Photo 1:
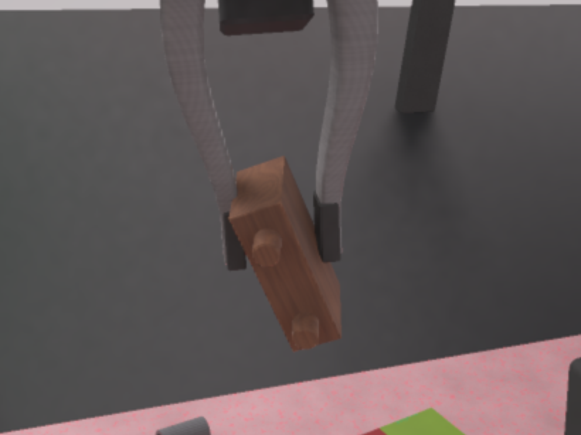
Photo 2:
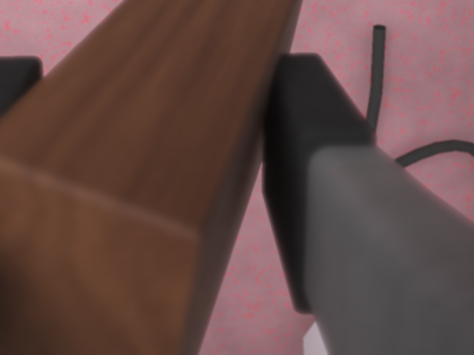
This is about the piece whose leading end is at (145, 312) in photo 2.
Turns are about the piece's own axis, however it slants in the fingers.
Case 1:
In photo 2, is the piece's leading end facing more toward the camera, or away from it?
away
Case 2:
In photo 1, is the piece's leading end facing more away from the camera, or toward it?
toward
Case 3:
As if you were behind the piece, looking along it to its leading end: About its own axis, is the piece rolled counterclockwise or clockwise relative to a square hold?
clockwise
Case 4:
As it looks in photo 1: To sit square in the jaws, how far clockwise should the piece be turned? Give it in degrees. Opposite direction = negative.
19
